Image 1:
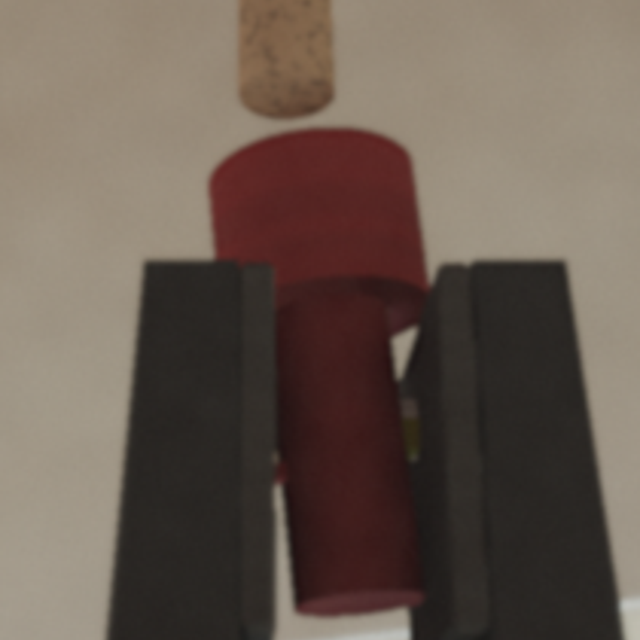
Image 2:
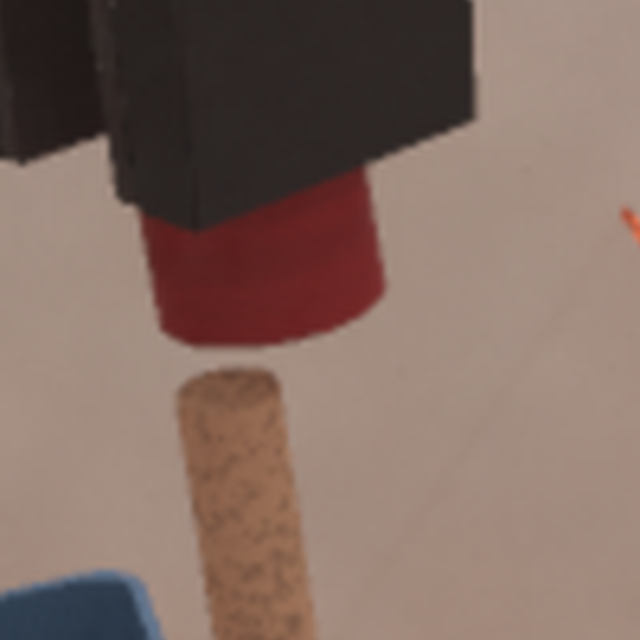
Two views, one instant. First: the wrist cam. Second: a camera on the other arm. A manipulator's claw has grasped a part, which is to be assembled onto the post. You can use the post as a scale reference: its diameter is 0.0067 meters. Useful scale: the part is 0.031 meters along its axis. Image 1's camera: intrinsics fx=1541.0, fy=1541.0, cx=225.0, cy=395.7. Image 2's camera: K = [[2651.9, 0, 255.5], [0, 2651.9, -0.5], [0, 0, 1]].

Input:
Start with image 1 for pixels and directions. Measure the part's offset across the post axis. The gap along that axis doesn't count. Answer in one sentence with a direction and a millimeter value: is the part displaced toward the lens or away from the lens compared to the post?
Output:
It is displaced 5.9 mm away from the lens.
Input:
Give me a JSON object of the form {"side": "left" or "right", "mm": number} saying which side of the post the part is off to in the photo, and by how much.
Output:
{"side": "right", "mm": 1.4}
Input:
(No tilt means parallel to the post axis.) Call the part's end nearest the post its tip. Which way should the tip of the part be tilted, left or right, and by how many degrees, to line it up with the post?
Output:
Right, 4 degrees
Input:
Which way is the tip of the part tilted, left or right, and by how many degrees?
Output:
Left, 4 degrees
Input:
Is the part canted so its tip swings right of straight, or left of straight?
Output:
Left
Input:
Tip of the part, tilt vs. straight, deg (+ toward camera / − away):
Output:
2°
